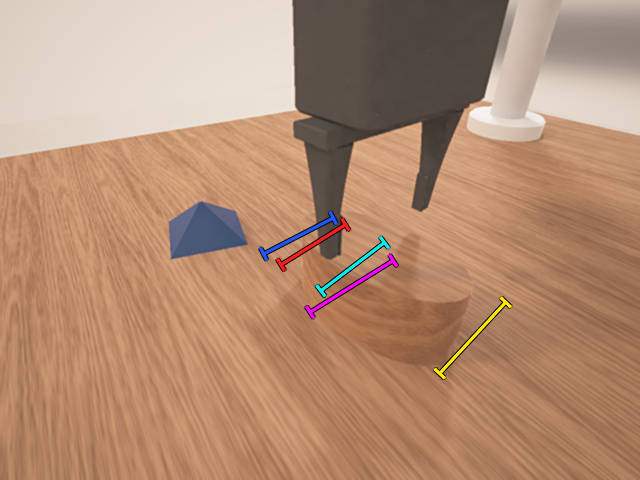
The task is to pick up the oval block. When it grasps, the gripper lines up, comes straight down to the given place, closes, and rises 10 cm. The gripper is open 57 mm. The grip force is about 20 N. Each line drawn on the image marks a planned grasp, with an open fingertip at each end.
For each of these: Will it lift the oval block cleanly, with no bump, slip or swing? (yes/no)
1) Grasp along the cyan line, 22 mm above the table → yes
